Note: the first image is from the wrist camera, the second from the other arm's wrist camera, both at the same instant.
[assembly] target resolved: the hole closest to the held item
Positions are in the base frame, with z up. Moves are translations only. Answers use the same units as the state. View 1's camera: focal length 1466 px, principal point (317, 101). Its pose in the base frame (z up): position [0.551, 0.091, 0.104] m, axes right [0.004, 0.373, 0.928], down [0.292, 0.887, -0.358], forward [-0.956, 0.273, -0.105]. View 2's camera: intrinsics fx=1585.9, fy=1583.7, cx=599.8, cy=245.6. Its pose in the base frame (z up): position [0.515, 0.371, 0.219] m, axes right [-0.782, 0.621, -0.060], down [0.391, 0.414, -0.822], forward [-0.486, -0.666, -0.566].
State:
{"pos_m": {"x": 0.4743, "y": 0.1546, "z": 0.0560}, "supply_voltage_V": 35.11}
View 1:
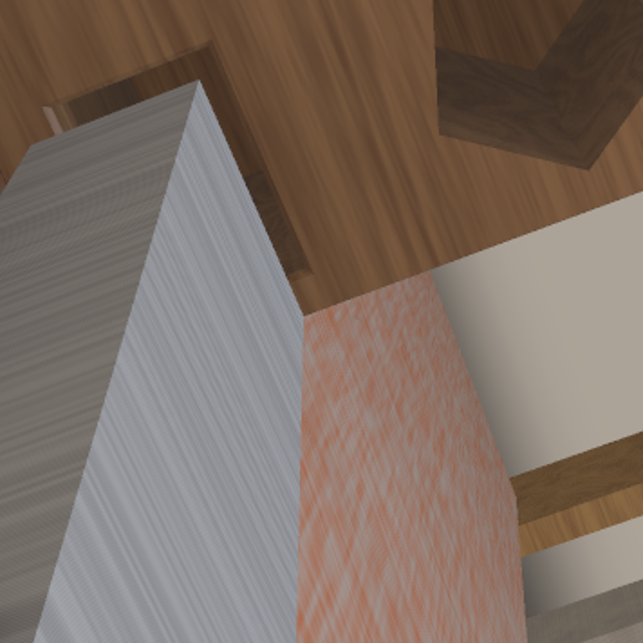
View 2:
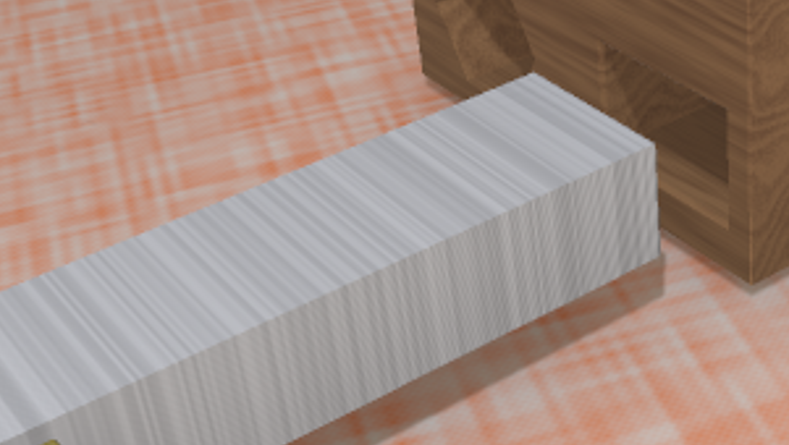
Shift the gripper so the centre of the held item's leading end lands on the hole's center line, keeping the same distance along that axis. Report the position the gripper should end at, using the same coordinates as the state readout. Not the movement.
{"x": 0.4743, "y": 0.1546, "z": 0.0559}
